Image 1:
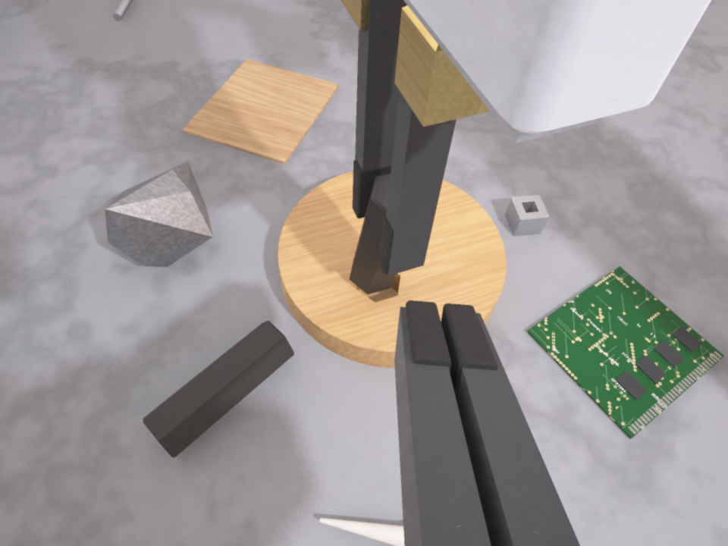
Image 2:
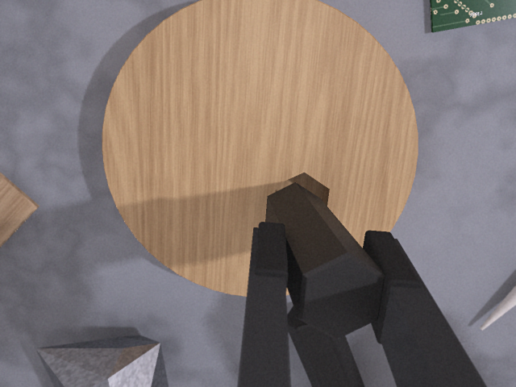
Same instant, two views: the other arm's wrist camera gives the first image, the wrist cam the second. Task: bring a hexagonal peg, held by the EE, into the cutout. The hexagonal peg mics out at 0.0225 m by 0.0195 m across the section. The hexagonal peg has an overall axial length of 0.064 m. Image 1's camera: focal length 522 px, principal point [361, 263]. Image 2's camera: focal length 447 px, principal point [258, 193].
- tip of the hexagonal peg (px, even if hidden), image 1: [371, 274]
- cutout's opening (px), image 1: [378, 282]
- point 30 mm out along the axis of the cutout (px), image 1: [382, 244]
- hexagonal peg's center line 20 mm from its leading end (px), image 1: [378, 253]
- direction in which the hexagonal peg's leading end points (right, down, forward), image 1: [-0.15, 0.49, 0.86]
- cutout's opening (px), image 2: [301, 201]
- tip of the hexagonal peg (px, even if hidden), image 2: [292, 211]
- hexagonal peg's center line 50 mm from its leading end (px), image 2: [326, 271]
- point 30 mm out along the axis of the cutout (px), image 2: [306, 235]
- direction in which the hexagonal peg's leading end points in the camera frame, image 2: [-0.11, -0.27, 0.96]
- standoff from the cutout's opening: 3.5 mm
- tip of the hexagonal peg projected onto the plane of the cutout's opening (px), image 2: [291, 207]
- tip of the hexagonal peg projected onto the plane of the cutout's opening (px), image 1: [370, 278]
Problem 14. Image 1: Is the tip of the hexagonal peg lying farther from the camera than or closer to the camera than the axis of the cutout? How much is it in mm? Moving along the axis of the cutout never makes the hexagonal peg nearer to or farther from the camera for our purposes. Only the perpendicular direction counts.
farther, 1.7 mm
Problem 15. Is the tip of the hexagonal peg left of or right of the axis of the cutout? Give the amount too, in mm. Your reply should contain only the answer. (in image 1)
left, 3.9 mm
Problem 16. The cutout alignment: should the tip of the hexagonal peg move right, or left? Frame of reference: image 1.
right
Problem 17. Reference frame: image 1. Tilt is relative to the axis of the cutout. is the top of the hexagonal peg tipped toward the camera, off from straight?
yes
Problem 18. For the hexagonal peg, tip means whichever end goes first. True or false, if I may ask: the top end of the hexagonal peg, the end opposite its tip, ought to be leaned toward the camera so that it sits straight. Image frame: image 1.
False
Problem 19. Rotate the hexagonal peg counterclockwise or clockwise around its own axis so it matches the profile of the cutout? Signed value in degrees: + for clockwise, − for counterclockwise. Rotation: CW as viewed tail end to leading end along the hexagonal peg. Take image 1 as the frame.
0
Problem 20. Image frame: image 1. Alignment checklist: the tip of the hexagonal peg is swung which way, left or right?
left
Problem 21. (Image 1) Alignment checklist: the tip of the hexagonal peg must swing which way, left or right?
right
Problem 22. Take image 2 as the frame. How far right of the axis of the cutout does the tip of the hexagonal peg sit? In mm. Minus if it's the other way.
-3.8
